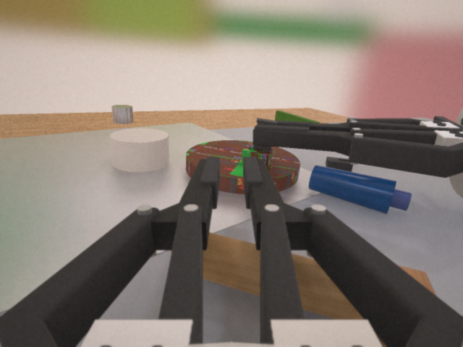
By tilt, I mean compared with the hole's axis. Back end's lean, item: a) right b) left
a
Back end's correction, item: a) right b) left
b
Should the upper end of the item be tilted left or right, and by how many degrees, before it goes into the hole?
Left, 4 degrees
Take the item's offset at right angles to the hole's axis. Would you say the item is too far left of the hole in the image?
No
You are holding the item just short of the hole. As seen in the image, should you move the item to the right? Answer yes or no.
No
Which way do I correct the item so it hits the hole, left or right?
left
